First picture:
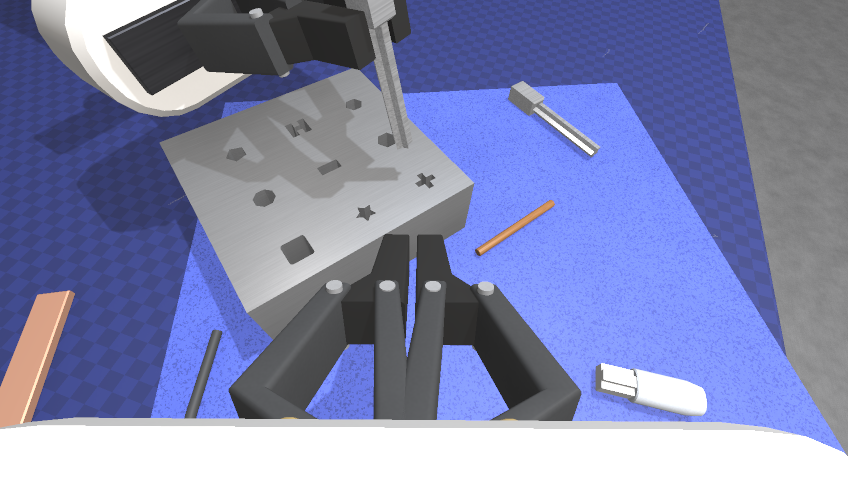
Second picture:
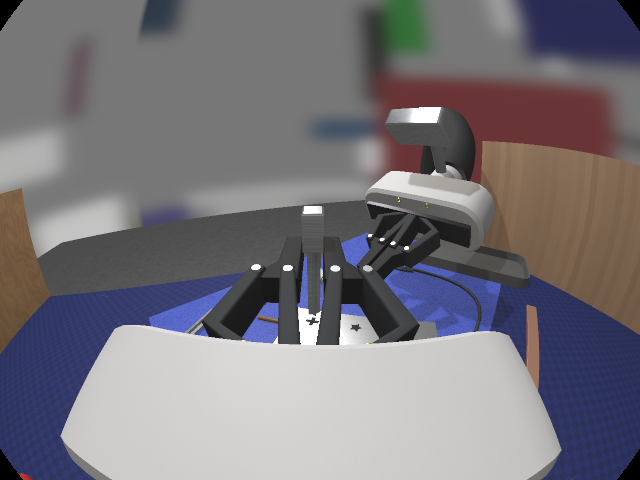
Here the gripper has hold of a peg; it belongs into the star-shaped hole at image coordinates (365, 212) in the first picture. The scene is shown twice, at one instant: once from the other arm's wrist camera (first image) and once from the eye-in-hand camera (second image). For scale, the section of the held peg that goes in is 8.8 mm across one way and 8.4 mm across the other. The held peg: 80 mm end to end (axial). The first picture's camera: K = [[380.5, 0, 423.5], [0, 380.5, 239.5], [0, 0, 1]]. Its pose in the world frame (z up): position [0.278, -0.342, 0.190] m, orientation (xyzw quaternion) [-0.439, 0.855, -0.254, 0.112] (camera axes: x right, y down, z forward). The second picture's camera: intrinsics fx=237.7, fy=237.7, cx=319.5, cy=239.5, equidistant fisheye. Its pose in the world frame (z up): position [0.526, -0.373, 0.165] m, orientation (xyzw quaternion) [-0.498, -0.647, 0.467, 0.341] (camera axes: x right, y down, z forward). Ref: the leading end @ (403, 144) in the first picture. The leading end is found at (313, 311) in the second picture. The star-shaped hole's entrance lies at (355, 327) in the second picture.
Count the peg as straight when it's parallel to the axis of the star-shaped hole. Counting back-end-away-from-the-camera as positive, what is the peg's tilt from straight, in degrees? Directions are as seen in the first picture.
7 degrees
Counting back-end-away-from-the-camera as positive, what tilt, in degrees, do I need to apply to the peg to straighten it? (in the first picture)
-7 degrees
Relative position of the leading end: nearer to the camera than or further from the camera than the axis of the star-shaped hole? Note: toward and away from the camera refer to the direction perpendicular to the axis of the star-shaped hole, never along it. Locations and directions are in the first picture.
Further
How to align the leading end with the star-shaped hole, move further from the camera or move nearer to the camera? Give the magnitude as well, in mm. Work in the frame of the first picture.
Nearer, 24.9 mm
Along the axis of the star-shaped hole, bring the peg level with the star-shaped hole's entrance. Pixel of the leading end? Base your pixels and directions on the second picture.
(314, 331)
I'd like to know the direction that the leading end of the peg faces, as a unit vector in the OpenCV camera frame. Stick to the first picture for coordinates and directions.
[0.15, 0.61, 0.78]
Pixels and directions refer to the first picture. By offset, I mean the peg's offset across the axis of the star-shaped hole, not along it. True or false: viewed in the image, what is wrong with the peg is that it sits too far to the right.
True
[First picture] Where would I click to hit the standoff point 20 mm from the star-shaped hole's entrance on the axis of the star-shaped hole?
(361, 185)
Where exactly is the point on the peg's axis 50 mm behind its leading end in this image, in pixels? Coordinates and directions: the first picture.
(378, 37)
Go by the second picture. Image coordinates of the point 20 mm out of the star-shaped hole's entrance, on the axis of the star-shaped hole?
(357, 307)
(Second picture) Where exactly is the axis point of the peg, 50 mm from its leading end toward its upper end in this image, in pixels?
(313, 256)
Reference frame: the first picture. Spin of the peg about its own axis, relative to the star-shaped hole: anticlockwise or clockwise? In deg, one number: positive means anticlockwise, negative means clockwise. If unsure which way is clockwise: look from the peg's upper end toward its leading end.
16
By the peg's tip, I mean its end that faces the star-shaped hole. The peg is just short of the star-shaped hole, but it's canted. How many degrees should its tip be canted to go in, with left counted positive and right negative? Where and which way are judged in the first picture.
+10°
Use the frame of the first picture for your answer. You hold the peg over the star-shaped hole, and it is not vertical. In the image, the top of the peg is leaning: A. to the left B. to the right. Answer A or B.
A
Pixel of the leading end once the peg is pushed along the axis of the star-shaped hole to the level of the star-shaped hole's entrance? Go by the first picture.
(404, 171)
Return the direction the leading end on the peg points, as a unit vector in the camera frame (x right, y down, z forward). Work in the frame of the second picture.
[-0.01, 0.86, 0.52]
